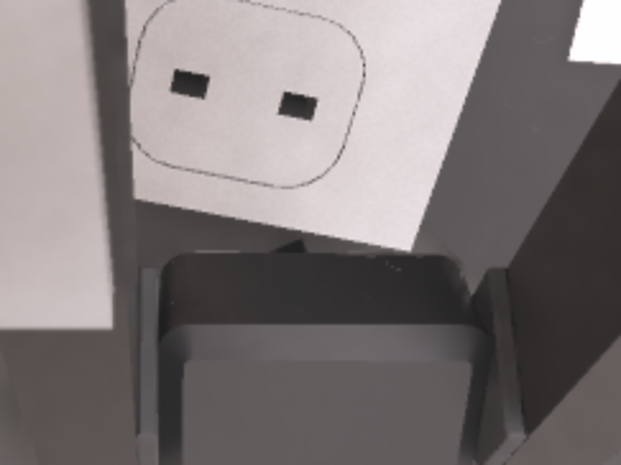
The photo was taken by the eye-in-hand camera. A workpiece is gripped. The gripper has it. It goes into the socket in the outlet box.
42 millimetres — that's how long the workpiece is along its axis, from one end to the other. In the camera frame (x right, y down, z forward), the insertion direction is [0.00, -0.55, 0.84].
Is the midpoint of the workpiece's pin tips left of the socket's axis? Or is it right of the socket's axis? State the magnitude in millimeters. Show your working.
Leading end at (293, 261), socket at (244, 95)
Gap along the axis ≈ 74.9 mm
Pushed straight in, it lands at (259, 81)
Its miss has a component of 17.9 px right
Scale that way ≈ 5.11 px/mm
Offset = 17.9 / 5.11 = 3.5 mm
Answer: right, 3.5 mm
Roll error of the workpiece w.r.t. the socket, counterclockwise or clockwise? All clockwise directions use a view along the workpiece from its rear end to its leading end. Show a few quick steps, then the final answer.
Across its leading end, its midline runs from (195, 260) to (391, 261)
Matched to the socket, that would run from (197, 242) to (387, 279)
So it's rolled about 12° counterclockwise
Answer: counterclockwise
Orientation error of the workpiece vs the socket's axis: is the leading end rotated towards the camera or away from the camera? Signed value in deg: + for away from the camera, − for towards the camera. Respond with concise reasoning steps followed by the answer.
If it were straight, the workpiece would be seen about 29° from end-on
It's seen about 28° from end-on
Its rear end leans 29 - 28 = 1° towards the camera, so its leading end points away from the camera
Answer: +1
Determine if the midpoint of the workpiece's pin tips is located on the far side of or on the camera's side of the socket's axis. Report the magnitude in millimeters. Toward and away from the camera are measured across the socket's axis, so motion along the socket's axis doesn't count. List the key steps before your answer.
Leading end at (293, 261), socket at (244, 95)
Gap along the axis ≈ 74.9 mm
Pushed straight in, it lands at (259, 81)
Its miss has a component of 10.8 px towards the camera
Scale that way ≈ 4.87 px/mm
Offset = 10.8 / 4.87 = 2.2 mm
Answer: camera's side, 2.2 mm
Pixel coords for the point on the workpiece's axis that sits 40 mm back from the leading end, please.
(321, 419)
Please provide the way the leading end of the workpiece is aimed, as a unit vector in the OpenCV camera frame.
[0.01, -0.54, 0.84]
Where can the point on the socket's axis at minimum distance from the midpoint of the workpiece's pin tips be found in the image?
(271, 278)
